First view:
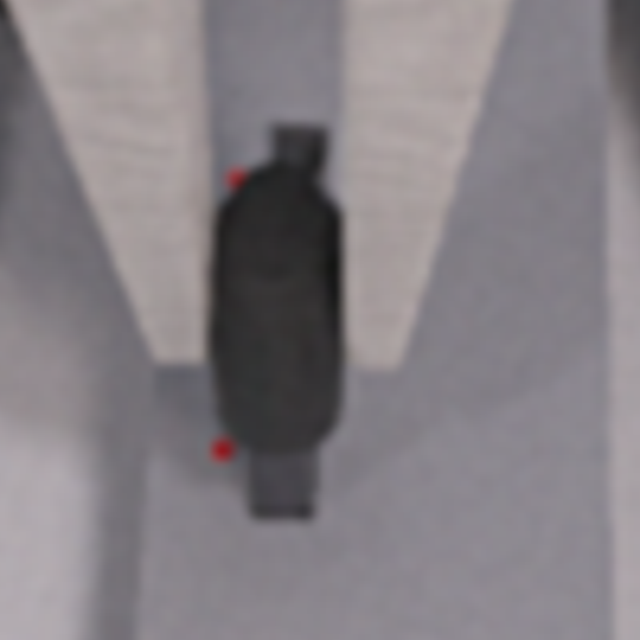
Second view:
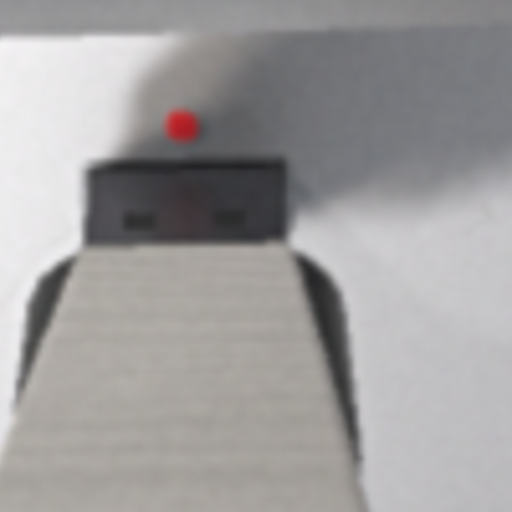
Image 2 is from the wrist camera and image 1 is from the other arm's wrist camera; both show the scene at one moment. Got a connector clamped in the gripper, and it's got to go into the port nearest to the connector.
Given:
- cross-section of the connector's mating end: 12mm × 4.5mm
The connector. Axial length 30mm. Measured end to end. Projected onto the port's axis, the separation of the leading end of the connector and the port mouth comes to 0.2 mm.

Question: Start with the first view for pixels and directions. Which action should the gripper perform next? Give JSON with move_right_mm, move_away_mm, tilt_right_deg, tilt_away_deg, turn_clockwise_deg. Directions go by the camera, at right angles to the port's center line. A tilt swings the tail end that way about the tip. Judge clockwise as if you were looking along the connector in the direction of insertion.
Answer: {"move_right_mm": 0.0, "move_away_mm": -0.1, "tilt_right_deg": 0, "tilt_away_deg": 0, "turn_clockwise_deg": 0}
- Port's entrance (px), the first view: (284, 453)
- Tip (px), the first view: (284, 451)
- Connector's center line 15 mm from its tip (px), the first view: (280, 342)
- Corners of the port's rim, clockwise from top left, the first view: (259, 390), (316, 392), (311, 517), (252, 515)
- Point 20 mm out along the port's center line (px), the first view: (279, 306)
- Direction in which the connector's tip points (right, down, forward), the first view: [-0.01, 0.42, 0.91]
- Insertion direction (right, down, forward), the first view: [-0.01, 0.41, 0.91]
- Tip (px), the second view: (187, 200)
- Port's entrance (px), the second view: (186, 198)
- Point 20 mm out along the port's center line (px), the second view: (180, 408)
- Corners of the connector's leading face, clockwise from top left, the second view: (86, 170), (284, 164), (287, 229), (91, 235)
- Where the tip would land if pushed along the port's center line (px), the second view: (187, 198)
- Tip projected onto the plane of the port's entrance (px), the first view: (284, 452)
